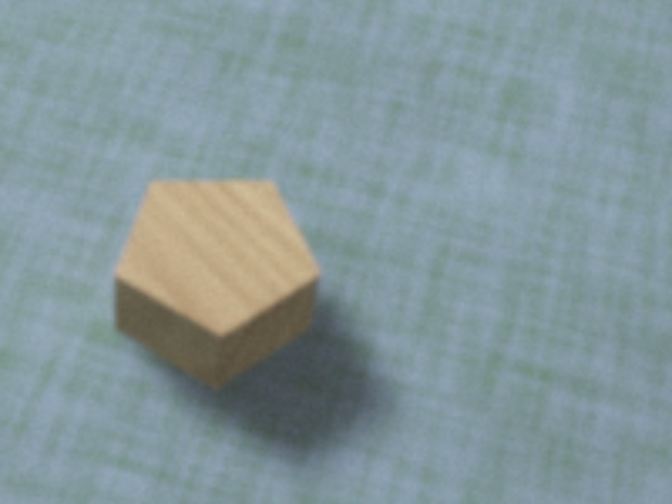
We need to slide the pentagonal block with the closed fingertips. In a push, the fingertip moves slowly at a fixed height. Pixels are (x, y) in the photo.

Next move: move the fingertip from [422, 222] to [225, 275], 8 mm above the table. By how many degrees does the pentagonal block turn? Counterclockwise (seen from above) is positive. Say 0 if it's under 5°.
0
